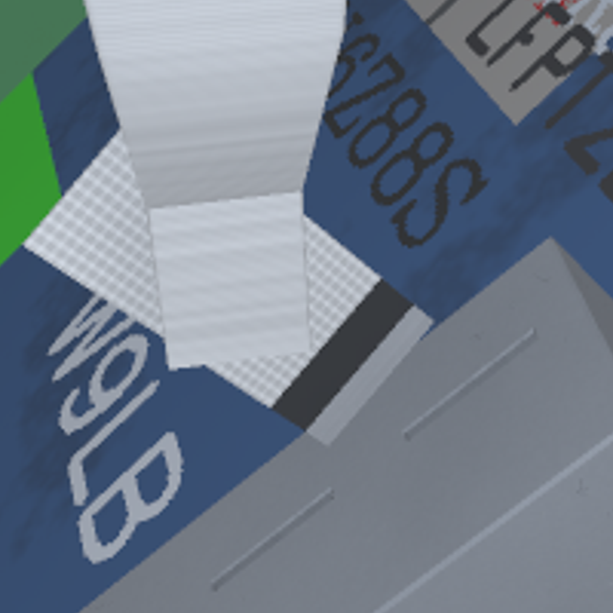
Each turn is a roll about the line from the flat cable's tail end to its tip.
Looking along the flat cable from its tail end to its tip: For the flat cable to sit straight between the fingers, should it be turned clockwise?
yes
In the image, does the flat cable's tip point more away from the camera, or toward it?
away
